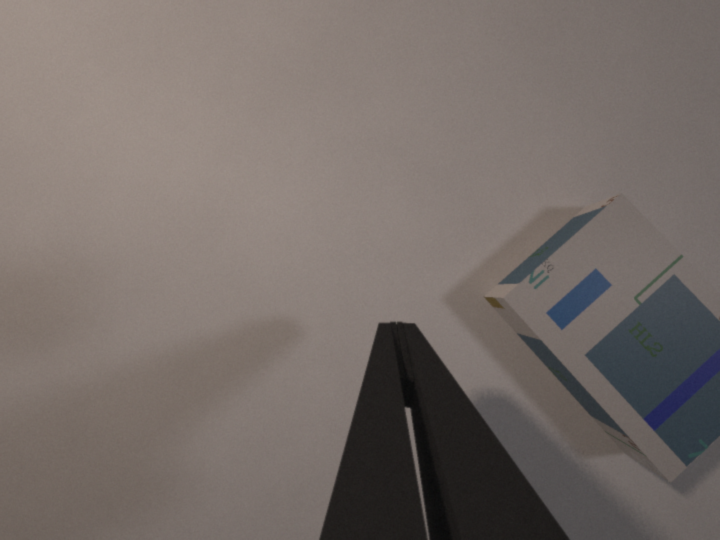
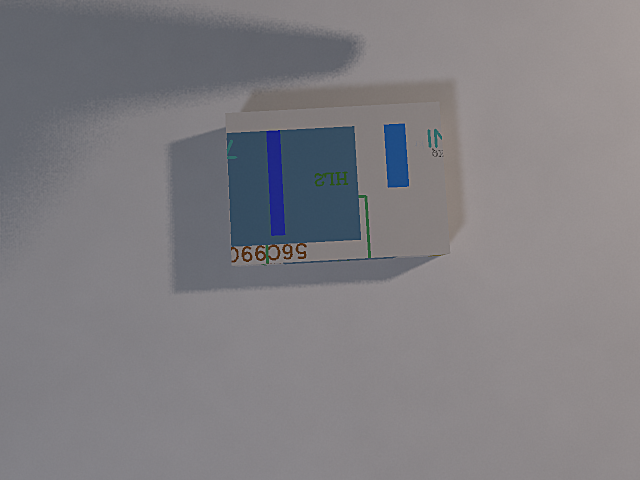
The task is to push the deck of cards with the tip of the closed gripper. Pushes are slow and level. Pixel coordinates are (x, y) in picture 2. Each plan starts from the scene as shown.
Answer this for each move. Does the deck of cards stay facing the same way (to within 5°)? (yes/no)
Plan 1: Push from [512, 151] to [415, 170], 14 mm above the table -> yes
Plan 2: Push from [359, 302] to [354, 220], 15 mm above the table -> no
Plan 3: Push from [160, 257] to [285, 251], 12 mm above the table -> no
